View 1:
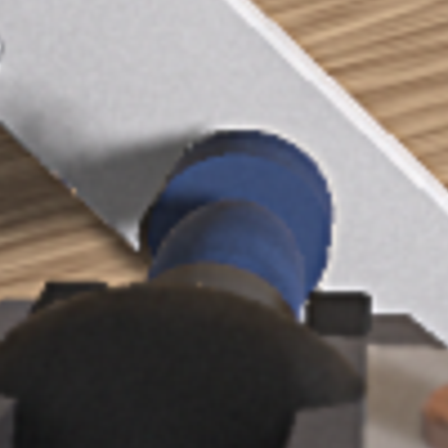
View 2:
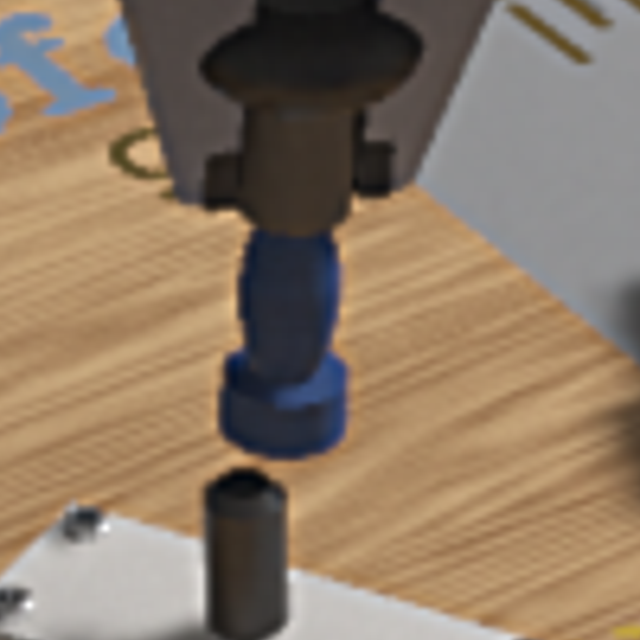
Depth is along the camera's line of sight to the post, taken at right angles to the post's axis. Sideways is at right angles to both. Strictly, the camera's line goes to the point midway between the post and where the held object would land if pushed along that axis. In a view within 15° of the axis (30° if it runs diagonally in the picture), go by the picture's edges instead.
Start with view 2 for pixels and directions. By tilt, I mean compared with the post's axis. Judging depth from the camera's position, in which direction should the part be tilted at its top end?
Toward the camera's position
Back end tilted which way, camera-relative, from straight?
Away from the camera.
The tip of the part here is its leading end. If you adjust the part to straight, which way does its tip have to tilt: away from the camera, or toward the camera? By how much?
Away from the camera, 3.0 degrees
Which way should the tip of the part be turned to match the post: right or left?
Right
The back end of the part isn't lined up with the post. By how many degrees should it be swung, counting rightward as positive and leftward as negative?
-3.9°
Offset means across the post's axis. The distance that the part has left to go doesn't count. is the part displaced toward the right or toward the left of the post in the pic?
toward the right
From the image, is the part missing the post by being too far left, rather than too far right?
No
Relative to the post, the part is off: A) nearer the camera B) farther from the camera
B
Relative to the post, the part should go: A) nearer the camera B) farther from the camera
A
